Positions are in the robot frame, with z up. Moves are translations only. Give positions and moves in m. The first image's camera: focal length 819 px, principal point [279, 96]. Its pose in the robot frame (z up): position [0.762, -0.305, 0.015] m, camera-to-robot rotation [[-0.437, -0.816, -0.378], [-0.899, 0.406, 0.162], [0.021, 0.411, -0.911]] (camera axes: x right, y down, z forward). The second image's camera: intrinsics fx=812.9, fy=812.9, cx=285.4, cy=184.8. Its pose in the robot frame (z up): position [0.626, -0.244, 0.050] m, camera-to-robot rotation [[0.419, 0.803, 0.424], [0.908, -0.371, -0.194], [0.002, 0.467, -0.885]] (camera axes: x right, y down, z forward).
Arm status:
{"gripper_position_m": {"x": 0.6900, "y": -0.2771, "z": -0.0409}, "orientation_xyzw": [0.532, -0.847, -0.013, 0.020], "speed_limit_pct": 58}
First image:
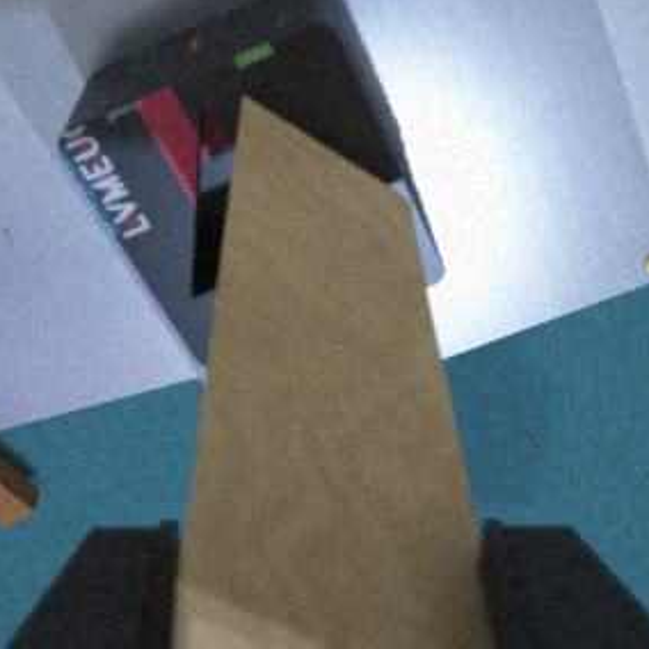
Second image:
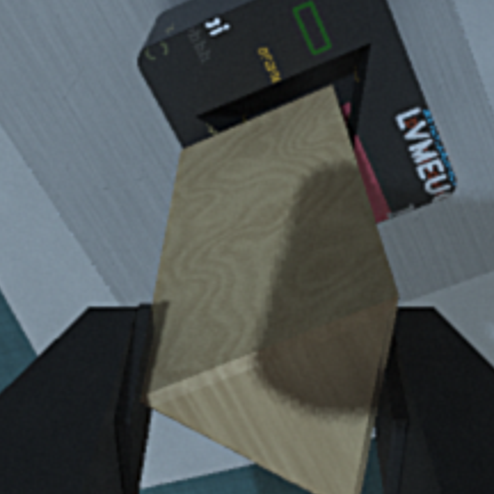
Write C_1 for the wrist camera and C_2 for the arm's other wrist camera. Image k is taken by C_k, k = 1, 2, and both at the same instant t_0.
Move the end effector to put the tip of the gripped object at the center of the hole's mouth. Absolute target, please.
{"x": 0.6868, "y": -0.2689, "z": -0.0423}
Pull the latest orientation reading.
[0.532, -0.847, -0.013, 0.020]
